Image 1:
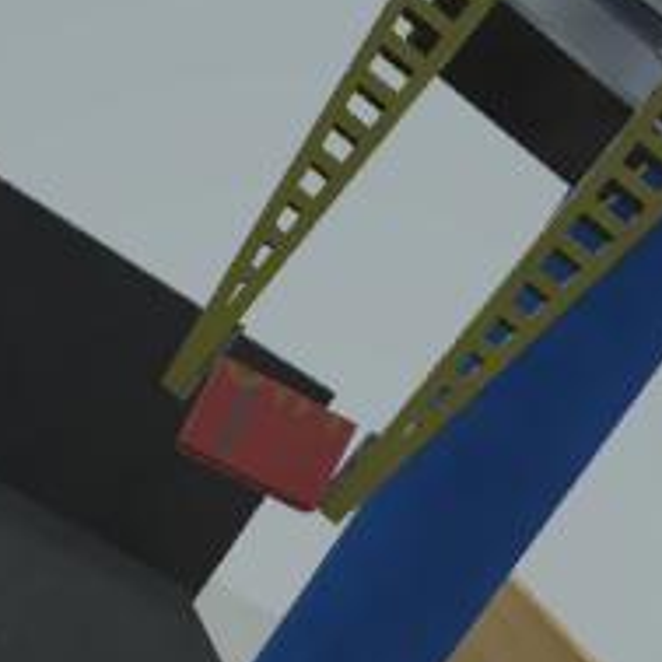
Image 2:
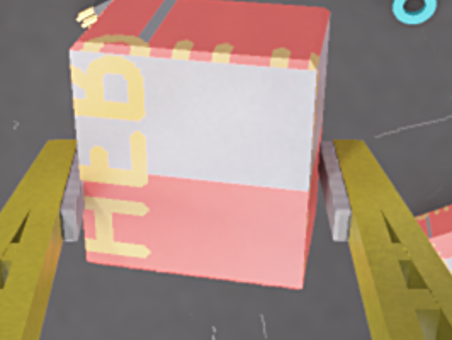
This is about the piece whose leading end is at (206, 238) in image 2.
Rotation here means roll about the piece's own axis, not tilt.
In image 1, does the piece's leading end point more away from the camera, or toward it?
Toward

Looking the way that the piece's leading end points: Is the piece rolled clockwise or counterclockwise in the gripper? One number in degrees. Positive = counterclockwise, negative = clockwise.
-12
